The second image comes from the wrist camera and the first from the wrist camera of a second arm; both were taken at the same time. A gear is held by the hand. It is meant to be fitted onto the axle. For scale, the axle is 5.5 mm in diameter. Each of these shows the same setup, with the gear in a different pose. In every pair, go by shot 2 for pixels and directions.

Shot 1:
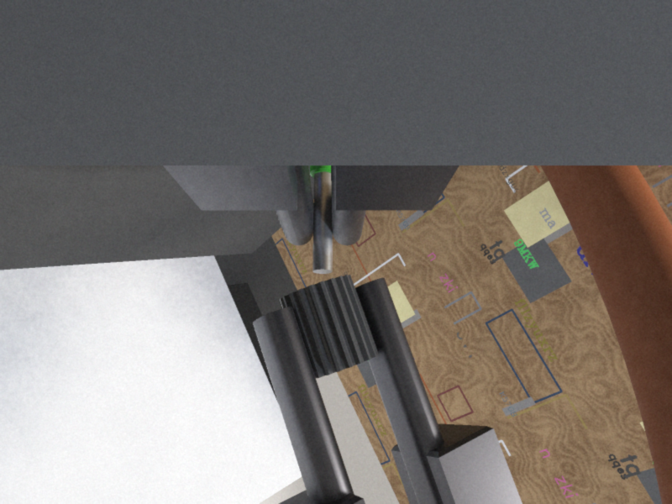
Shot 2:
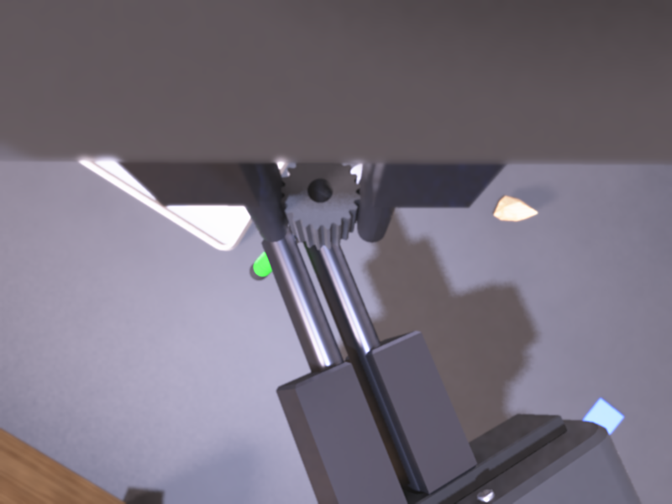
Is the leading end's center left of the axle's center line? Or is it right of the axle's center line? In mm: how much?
right, 2.2 mm

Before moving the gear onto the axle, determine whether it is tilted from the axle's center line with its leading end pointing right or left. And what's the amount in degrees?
right, 19.9°

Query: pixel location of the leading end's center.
x=322, y=216

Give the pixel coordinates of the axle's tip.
x=310, y=219

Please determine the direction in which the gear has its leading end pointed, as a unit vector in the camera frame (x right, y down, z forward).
[0.00, 0.22, 0.98]

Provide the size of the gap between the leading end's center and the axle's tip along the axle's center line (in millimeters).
4.7 mm

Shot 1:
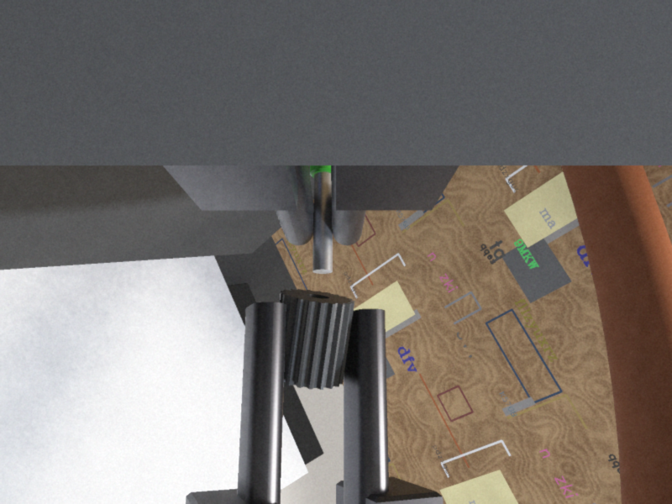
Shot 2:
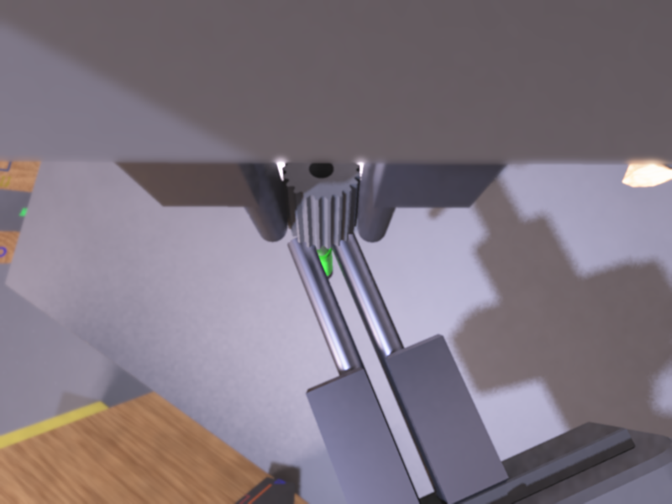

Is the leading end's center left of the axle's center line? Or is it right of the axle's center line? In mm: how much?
right, 1.2 mm

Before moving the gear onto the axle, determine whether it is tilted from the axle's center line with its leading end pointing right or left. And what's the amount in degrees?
left, 2.8°

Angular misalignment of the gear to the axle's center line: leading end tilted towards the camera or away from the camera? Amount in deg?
towards, 20.1°

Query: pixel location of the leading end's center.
x=322, y=220

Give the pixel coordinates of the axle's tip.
x=319, y=227

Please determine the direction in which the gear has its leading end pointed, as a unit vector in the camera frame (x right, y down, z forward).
[-0.01, 0.54, 0.84]

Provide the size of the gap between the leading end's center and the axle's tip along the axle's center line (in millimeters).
6.9 mm
